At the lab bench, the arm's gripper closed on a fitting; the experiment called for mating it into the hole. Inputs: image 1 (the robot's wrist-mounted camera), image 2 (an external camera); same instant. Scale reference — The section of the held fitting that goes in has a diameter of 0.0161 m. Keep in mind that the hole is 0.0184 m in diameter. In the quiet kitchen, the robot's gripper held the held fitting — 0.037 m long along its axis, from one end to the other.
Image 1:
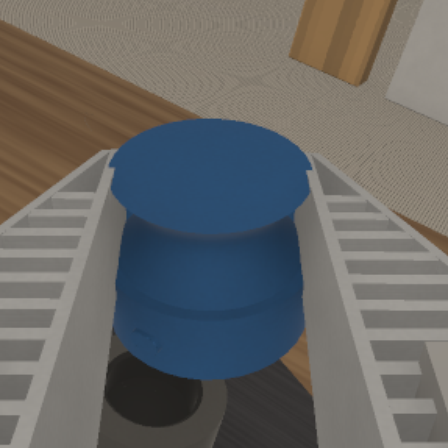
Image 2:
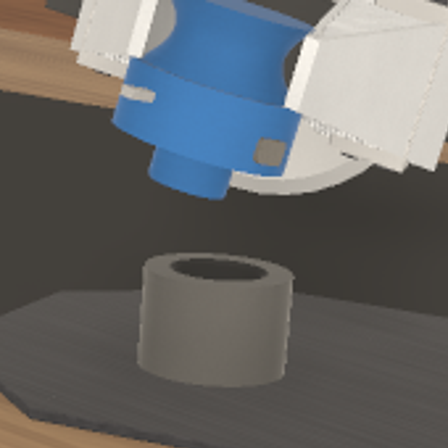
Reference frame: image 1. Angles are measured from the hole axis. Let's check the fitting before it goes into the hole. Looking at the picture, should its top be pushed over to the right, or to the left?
Right
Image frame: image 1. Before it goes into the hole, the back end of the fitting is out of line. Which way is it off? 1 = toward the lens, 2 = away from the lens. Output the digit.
1
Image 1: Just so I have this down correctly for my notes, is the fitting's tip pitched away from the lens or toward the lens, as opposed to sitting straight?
Away
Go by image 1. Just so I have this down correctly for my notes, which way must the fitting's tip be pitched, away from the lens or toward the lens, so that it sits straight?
Toward
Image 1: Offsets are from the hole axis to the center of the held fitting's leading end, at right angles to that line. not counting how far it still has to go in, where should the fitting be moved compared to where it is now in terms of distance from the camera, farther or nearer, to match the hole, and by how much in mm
nearer, 2 mm
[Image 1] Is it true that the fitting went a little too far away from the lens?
Yes
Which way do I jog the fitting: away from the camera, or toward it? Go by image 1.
toward
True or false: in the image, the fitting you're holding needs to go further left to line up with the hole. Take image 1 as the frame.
True
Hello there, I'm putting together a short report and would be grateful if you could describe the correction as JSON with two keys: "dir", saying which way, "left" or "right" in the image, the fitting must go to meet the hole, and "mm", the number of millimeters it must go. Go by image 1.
{"dir": "left", "mm": 8}
